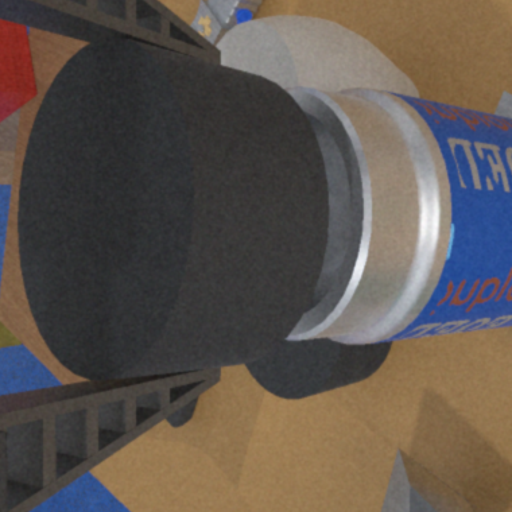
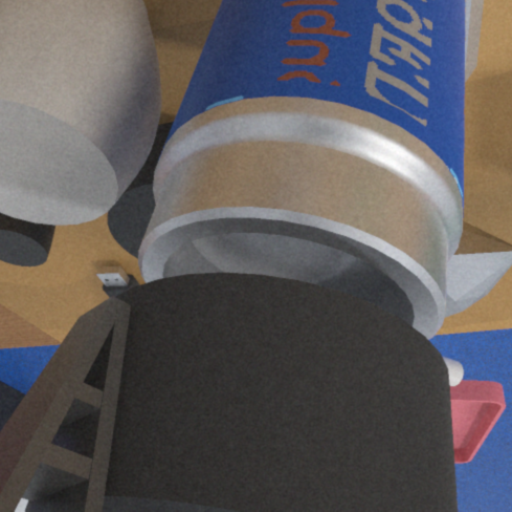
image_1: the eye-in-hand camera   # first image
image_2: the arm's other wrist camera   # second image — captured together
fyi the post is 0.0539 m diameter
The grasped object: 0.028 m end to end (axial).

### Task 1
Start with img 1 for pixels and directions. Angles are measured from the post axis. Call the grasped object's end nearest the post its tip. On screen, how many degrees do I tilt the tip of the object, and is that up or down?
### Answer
2°, up
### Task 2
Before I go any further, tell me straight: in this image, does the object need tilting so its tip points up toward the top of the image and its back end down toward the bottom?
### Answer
Yes
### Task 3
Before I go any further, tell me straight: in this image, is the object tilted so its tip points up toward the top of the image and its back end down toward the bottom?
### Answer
No
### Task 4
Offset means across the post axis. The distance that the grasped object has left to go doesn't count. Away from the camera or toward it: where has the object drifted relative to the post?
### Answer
Away from it
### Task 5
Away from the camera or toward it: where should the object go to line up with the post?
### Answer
Toward it
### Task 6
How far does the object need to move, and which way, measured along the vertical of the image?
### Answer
1.6 mm toward the top
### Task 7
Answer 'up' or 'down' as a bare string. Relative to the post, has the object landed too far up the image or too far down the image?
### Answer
down
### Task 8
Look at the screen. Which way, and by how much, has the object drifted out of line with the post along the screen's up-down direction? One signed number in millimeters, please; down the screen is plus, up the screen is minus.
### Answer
+1.6 mm
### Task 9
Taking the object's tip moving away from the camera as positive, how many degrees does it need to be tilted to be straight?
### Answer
-6°
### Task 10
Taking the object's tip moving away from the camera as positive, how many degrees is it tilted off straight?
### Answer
6°
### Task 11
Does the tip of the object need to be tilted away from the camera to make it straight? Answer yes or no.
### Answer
no
